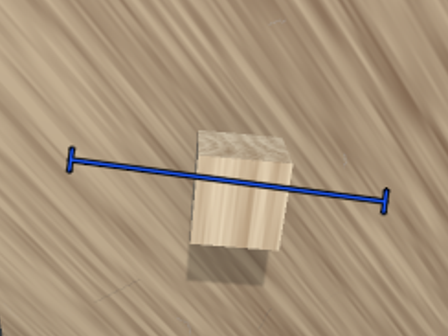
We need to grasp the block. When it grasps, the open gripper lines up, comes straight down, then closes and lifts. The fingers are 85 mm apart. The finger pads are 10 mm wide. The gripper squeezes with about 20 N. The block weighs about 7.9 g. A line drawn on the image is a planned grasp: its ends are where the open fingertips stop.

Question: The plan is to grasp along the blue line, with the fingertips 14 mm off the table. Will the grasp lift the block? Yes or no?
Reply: Yes
